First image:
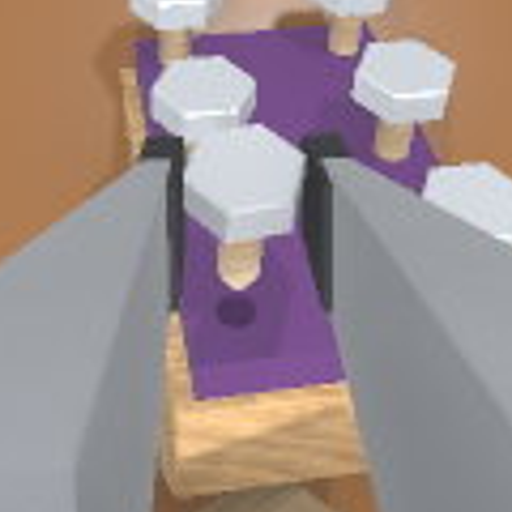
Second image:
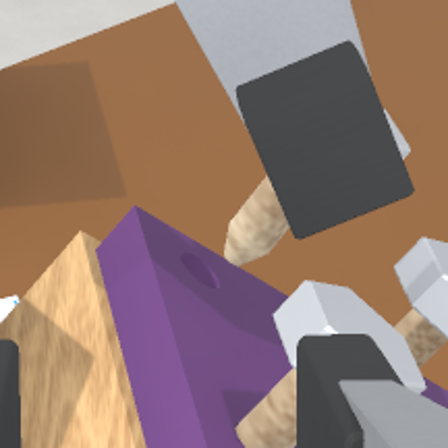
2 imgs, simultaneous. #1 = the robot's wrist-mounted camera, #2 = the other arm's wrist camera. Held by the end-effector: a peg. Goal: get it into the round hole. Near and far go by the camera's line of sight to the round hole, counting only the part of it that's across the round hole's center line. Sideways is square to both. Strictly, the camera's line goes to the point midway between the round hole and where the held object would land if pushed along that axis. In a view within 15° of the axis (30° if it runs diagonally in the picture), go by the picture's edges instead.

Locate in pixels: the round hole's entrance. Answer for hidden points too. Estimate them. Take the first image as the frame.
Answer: (236, 310)
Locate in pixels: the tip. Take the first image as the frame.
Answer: (238, 283)
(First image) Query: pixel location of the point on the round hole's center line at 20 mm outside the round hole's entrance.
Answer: (240, 237)
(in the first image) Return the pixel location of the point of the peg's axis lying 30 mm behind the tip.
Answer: (244, 174)
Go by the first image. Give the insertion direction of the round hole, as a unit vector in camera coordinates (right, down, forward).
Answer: [-0.02, 0.77, 0.64]
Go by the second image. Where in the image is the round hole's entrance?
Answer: (200, 270)
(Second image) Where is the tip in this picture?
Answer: (231, 259)
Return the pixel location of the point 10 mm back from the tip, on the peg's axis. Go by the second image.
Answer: (268, 212)
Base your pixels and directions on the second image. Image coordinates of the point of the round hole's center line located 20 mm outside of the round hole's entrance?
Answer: (281, 181)
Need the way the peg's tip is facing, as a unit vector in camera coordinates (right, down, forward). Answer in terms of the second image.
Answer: [-0.55, 0.72, 0.41]
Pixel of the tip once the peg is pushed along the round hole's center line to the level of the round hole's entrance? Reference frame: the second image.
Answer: (213, 279)
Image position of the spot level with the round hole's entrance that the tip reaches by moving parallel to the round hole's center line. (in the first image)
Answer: (237, 299)
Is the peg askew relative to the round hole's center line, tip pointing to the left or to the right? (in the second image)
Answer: right
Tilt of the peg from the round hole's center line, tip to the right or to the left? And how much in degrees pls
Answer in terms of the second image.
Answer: right, 3.7°
